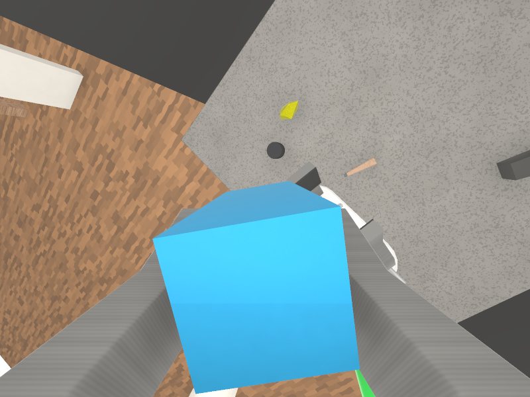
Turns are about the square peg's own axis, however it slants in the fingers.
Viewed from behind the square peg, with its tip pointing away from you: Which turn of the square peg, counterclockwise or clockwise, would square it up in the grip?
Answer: Clockwise

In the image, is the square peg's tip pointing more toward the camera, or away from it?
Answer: Away

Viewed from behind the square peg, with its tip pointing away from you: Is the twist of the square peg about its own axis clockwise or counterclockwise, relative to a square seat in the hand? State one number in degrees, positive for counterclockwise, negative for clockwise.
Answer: +10
